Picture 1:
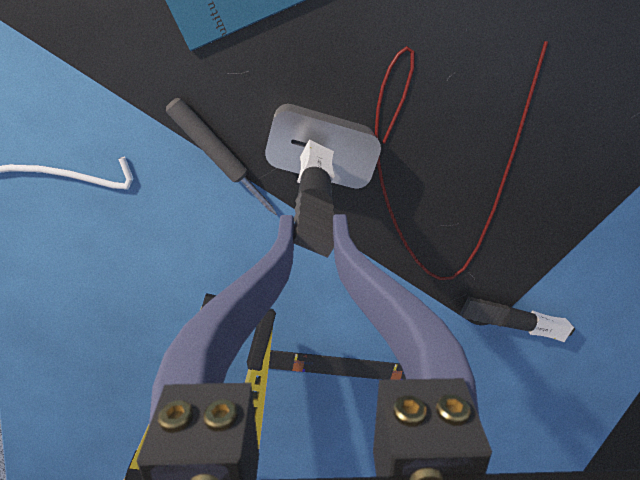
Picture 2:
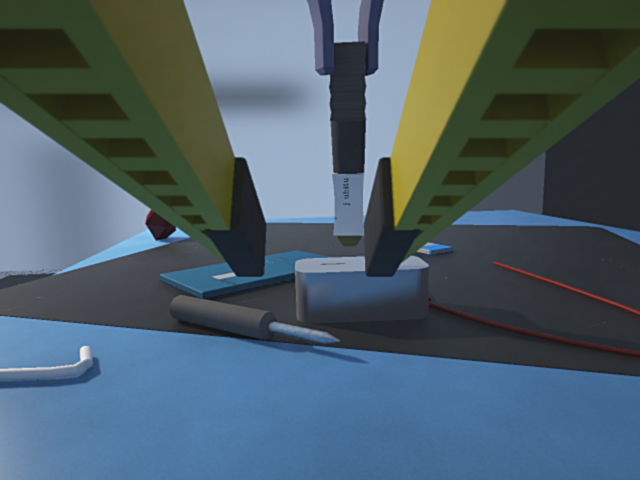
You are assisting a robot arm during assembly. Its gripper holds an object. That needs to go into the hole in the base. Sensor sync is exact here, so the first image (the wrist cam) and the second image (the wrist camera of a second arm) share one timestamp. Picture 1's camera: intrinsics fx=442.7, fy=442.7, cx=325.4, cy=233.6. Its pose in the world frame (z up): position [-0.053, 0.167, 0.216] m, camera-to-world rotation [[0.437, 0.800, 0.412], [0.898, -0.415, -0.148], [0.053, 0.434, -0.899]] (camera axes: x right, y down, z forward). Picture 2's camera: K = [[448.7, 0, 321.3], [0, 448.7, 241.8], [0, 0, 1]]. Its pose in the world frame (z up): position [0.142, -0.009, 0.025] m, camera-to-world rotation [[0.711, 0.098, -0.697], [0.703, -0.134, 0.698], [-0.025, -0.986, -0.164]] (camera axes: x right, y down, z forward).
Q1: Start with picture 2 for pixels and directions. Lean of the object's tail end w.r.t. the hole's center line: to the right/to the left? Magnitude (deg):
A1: 0 deg
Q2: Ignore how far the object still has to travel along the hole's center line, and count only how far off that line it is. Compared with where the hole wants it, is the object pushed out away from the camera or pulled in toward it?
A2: Pushed out
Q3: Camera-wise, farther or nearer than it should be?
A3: Farther
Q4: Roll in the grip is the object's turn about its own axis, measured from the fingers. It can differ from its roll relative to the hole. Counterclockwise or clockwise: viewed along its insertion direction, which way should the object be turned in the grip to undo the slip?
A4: It should be turned counterclockwise in the grip.
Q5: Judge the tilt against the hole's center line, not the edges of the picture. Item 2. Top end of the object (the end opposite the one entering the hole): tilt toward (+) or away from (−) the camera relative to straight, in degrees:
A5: 8°
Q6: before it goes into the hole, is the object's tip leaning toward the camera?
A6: no
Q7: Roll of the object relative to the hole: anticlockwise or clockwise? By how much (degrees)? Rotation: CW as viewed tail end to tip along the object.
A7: 11 deg clockwise
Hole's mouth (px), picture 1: x=301, y=144
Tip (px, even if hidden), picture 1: x=317, y=149
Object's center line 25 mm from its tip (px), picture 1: x=316, y=169
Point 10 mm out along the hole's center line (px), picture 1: x=301, y=148
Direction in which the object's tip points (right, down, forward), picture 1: [0.00, -0.55, 0.83]
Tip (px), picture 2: x=349, y=245
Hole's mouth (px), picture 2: x=333, y=263
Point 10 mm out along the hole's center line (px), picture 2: x=332, y=242
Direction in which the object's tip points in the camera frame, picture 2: [0.03, 0.95, 0.31]
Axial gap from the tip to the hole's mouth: 8 mm
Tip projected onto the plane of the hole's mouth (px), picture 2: x=349, y=262
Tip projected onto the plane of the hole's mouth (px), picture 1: x=316, y=145
